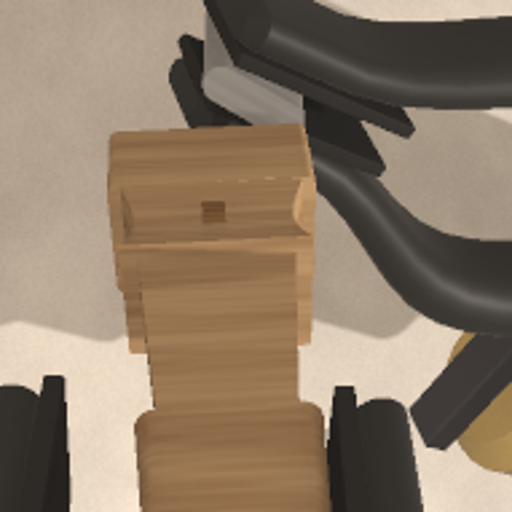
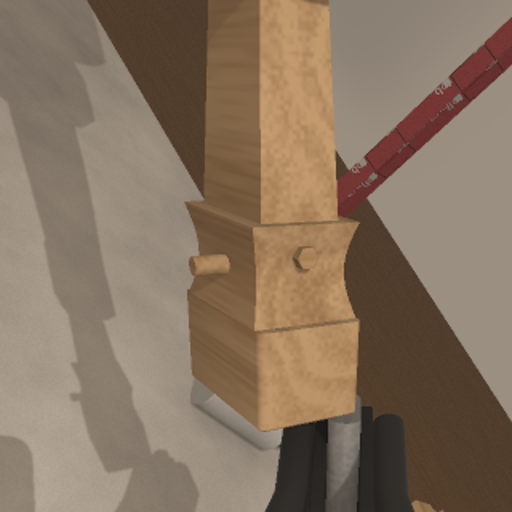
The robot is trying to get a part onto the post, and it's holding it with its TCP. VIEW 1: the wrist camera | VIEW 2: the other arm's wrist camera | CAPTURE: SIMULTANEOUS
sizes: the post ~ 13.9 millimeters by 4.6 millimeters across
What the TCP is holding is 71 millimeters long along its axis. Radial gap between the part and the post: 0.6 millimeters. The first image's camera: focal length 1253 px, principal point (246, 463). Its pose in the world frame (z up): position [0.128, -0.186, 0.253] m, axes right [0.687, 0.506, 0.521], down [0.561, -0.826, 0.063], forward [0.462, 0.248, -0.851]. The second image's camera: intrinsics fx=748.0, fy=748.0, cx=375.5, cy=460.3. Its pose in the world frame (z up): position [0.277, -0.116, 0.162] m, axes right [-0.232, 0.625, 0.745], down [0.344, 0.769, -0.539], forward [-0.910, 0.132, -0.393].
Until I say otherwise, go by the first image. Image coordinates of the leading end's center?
(209, 180)
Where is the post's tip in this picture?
(254, 103)
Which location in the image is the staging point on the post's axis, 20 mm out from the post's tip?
(256, 183)
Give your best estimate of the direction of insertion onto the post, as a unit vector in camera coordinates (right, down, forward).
[-0.01, -0.66, 0.75]
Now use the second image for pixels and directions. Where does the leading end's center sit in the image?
(270, 393)
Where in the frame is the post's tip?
(345, 407)
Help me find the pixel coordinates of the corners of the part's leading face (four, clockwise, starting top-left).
(189, 375), (277, 361), (358, 413), (261, 433)
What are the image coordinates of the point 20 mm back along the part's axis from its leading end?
(268, 254)
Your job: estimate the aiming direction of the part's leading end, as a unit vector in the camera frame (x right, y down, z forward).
[-0.05, 0.89, 0.44]
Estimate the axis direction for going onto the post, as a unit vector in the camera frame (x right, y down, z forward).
[-0.05, 0.92, 0.39]
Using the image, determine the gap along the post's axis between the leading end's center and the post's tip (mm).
1.7
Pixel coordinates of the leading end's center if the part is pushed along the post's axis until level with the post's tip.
(270, 404)
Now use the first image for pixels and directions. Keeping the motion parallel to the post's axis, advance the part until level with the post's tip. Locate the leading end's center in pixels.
(209, 173)
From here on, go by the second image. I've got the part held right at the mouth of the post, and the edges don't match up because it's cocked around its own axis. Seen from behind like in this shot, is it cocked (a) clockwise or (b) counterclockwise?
b
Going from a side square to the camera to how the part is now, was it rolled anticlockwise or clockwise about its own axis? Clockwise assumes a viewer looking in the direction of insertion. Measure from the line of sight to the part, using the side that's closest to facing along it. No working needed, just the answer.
Anticlockwise
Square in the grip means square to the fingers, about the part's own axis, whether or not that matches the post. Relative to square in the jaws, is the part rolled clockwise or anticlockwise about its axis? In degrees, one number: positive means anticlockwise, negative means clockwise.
4.1
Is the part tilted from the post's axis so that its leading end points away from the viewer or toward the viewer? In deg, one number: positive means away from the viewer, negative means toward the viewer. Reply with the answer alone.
3.5
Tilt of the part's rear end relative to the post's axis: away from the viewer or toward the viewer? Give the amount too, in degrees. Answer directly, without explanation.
3.5° toward
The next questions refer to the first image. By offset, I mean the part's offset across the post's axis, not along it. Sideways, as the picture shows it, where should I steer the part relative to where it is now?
Further right
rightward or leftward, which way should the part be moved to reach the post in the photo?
rightward
